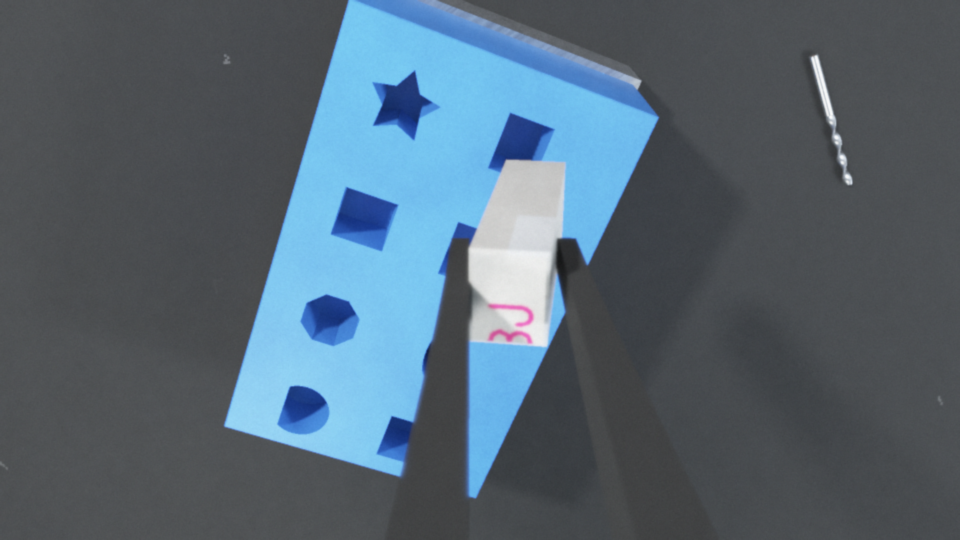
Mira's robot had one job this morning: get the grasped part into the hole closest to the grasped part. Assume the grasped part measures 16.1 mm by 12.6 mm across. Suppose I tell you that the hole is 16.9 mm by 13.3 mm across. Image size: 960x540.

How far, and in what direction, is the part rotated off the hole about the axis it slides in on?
21 degrees counterclockwise
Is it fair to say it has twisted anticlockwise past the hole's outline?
Yes
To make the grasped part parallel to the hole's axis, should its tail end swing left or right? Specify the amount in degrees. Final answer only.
8° right
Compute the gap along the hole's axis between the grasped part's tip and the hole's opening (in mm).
52.7
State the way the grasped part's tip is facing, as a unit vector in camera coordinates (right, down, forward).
[0.14, -0.39, 0.91]
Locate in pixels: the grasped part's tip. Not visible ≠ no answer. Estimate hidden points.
(534, 196)
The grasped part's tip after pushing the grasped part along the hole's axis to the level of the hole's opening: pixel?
(521, 129)
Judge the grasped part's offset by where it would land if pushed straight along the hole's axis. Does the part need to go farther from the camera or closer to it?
Farther from the camera, by 5.5 mm.
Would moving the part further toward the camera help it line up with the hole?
No
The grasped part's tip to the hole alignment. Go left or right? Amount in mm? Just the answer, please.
1.0 mm left
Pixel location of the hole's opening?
(521, 148)
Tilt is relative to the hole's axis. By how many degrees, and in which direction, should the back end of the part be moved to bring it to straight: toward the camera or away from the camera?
5°, away from the camera
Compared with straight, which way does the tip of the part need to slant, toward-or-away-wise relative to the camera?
Toward the camera
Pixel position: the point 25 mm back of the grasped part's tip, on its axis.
(524, 236)
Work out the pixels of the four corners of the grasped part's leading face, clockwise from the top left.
(509, 161), (562, 164), (559, 230), (507, 227)
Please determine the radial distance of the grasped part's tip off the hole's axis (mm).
5.6
